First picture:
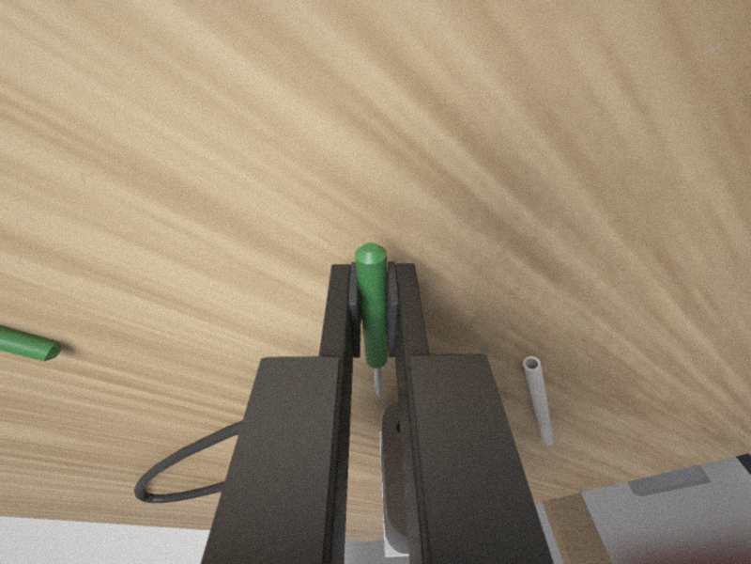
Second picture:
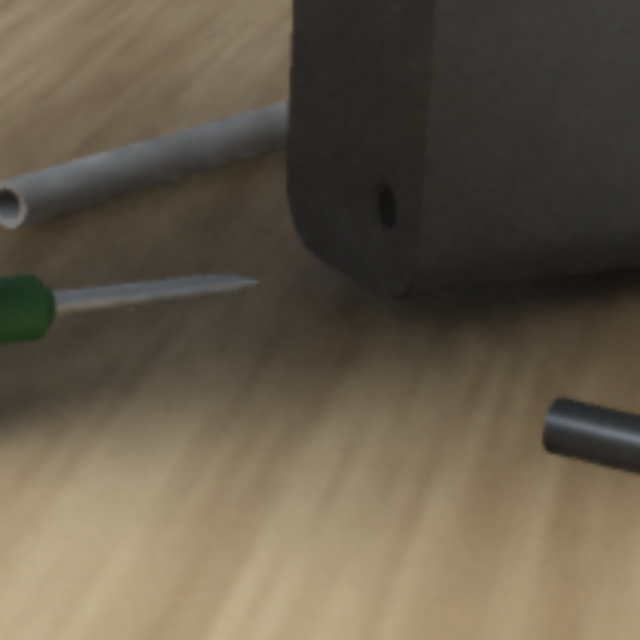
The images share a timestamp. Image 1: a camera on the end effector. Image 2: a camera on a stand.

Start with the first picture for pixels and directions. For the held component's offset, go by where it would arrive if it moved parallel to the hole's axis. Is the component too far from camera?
Yes
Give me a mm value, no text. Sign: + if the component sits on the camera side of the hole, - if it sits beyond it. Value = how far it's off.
-2.4
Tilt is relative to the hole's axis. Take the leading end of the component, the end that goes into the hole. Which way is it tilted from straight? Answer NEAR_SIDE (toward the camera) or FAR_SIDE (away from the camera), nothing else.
FAR_SIDE
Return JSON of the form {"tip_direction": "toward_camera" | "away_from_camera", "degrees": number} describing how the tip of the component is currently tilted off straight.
{"tip_direction": "away_from_camera", "degrees": 2}
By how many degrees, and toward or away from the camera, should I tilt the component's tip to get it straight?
2 degrees, toward the camera.
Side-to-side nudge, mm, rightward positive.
11.6 mm
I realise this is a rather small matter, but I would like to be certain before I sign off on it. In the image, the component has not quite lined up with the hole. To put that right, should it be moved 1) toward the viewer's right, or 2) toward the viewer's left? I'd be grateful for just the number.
1
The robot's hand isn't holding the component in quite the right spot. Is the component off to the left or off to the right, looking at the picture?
It's off to the left.
